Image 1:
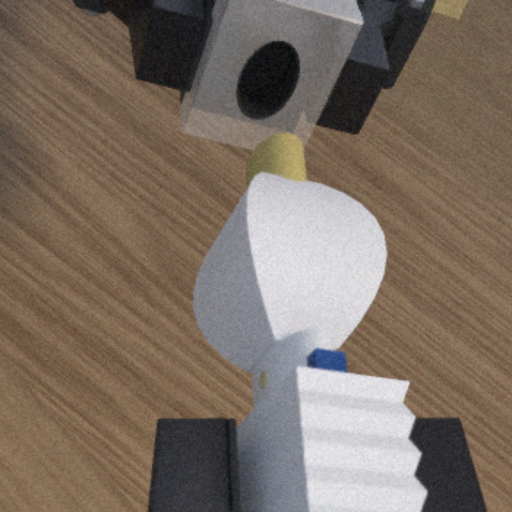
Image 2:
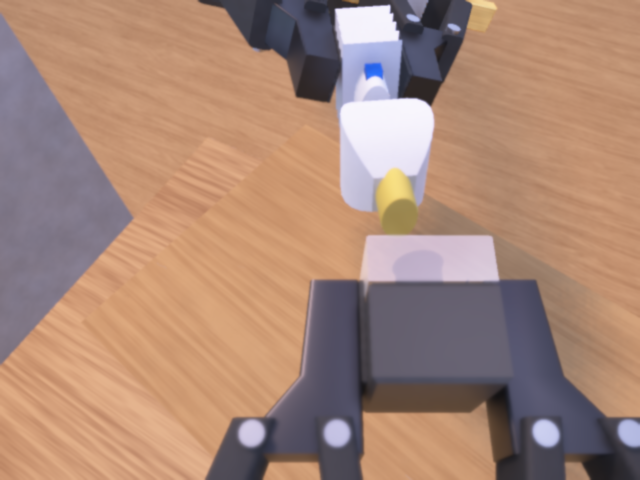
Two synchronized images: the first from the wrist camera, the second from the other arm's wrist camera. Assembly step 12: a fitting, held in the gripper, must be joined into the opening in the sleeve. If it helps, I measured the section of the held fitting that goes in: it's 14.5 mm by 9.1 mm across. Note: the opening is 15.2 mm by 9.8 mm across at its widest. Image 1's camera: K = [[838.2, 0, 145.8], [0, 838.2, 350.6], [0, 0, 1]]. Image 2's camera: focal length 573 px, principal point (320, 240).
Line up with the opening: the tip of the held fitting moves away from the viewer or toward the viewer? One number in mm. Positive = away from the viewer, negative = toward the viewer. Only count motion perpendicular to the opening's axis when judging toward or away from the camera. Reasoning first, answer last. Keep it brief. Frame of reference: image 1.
Image 1: tip at (273, 158), opening at (267, 81)
Image 2: tip at (399, 219), opening at (417, 266)
Let g be the gap along the axis, d the offset away from image 1's camera, and s the offset to the right in image 1
s ≈ -1.2 mm
In image 1 it looks 13.2 mm out along the axis: 0.49 g + 0.87 d + 0.01 s = 13.2
In image 2 it looks 11.6 mm out along the axis: 0.91 g - 0.31 d + 0.26 s = 11.6
Solving: g = 15.3 mm, d = 6.6 mm
Answer: -6.6
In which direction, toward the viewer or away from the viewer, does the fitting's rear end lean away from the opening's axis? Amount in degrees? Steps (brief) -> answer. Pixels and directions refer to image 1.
If it were straight, the fitting would be seen about 34° from end-on
It's seen about 50° from end-on
Its rear end leans 50 - 34 = 16° away from the viewer, so its tip points toward the viewer
Answer: away, 16 deg
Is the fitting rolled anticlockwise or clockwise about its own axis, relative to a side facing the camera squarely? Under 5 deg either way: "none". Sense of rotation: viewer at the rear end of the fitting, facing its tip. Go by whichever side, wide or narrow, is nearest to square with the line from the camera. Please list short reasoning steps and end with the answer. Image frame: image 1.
Across its tip, its midline runs from (251, 154) to (295, 163)
Square to the camera, that would run from (249, 161) to (298, 155)
So it's rolled about 27° clockwise
Answer: clockwise
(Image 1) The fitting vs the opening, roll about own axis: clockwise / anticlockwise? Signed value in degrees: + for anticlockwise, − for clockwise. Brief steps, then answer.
Across its tip, its midline runs from (251, 154) to (295, 163)
Matched to the opening, that would run from (251, 154) to (296, 163)
So it's rolled about 1° clockwise
Answer: -1
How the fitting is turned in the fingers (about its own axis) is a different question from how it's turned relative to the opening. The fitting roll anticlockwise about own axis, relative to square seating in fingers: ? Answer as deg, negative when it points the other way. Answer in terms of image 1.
-17
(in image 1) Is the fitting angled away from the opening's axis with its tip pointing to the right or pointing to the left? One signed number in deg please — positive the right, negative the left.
3
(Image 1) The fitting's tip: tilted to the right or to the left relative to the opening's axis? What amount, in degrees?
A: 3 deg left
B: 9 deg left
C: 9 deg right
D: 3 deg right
D
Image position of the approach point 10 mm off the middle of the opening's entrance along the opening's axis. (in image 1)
(272, 110)
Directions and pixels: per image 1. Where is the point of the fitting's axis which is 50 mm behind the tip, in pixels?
(296, 417)
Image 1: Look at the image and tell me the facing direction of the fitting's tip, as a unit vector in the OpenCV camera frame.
[0.00, -0.89, 0.46]
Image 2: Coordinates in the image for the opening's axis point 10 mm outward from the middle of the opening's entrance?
(414, 226)
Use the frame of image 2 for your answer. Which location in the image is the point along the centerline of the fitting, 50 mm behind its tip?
(370, 99)
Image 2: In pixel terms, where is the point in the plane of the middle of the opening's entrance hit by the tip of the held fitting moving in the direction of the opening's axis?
(404, 277)
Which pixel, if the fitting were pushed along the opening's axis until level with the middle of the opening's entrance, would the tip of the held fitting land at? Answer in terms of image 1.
(266, 113)
